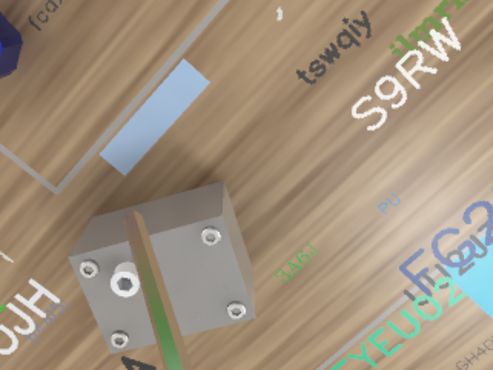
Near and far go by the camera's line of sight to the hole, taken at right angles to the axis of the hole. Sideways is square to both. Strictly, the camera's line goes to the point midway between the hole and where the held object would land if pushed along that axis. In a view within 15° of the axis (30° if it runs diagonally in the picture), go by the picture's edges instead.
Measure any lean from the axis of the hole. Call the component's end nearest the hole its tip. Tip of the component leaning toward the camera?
Yes

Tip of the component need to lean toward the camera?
No

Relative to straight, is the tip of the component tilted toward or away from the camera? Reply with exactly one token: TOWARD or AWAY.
TOWARD

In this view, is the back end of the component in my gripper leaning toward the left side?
No

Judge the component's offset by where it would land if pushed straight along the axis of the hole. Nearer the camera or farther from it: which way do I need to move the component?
Farther from it.
